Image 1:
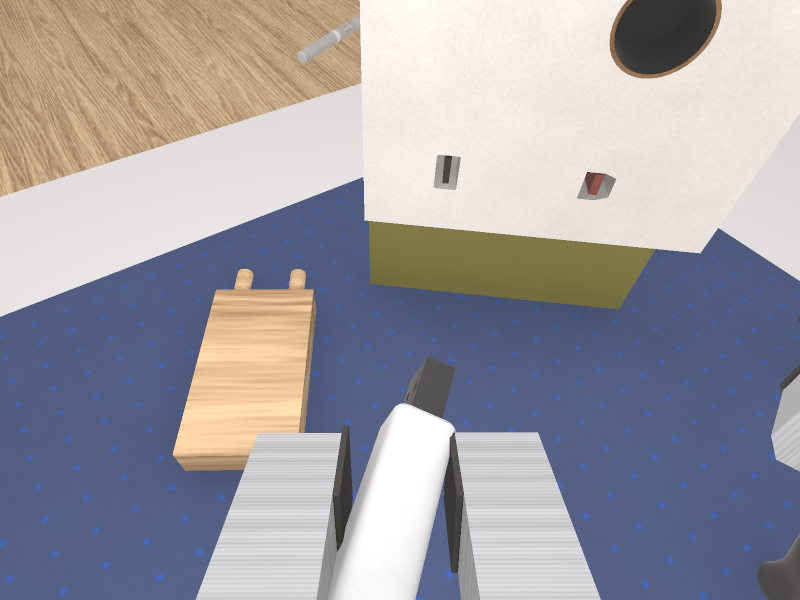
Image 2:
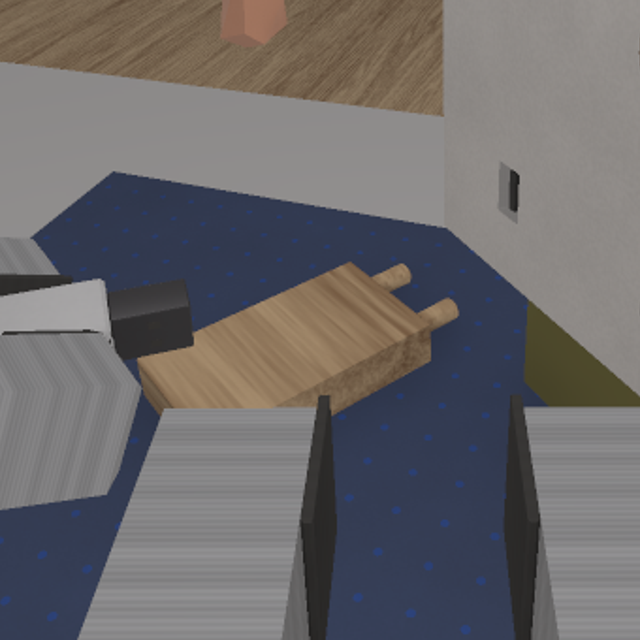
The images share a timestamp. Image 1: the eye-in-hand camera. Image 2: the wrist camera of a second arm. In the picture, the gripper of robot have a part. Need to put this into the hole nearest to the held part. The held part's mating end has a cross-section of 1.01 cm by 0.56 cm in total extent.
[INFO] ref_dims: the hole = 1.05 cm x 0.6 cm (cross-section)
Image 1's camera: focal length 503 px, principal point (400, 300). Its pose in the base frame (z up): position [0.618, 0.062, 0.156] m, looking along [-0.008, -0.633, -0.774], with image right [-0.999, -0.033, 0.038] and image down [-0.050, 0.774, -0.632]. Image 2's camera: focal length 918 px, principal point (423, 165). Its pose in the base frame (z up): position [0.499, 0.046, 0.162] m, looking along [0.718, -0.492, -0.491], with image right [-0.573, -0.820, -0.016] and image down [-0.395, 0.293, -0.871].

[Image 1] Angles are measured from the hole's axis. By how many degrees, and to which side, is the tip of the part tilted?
10° to the right

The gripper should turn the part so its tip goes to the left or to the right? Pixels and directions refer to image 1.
So the tip goes to the left.

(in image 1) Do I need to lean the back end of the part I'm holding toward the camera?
No.

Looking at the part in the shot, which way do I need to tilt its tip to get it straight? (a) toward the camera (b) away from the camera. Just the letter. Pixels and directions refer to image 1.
a

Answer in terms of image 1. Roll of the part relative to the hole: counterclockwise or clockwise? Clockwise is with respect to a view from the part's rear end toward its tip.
clockwise

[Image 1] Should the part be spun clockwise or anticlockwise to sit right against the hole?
anticlockwise

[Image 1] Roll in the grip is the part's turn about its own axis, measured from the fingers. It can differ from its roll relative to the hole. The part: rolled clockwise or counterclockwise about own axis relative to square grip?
clockwise

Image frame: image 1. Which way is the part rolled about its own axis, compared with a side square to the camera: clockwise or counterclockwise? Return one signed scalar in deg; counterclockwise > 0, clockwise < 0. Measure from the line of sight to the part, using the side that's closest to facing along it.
-12

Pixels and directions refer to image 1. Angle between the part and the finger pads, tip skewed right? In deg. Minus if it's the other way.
16

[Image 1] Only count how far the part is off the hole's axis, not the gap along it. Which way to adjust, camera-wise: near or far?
Near.

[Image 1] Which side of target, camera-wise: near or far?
Far.
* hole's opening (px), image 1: (446, 172)
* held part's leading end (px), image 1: (432, 374)
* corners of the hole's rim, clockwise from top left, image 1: (437, 154), (461, 156), (455, 190), (433, 188)
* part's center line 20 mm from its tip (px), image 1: (403, 473)
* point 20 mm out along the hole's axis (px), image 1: (443, 224)
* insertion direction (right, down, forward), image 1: [0.10, -0.77, 0.63]
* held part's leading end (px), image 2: (189, 312)
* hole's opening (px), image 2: (508, 192)
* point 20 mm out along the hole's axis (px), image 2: (412, 225)
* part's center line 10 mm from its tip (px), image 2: (121, 325)
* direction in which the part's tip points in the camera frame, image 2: [0.94, -0.15, 0.32]
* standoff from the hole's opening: 59.5 mm
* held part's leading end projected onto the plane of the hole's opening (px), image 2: (508, 202)
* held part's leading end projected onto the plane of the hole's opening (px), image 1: (446, 179)

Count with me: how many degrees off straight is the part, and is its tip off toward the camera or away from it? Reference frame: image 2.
7 degrees, toward the camera.

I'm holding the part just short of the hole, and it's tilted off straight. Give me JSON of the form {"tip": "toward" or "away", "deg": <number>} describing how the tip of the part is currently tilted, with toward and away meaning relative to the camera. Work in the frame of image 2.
{"tip": "toward", "deg": 7}
